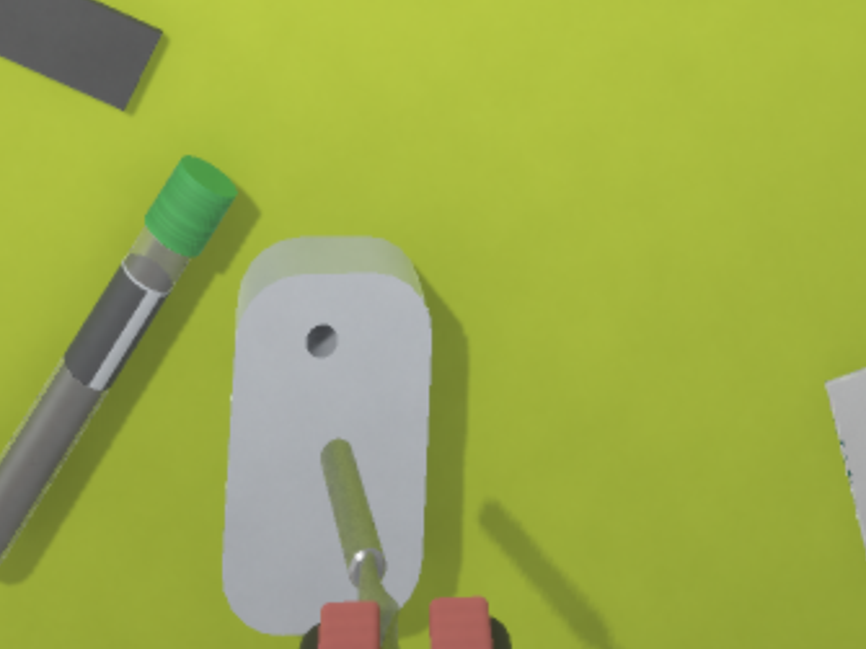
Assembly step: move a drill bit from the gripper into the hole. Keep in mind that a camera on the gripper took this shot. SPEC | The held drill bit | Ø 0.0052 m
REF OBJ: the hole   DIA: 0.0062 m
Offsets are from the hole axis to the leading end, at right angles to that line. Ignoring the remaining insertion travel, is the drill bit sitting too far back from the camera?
No.
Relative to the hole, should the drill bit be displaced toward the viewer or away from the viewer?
Away from the viewer
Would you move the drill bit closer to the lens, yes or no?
No
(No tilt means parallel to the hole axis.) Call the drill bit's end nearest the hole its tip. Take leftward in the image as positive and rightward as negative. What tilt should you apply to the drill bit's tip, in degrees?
-6°
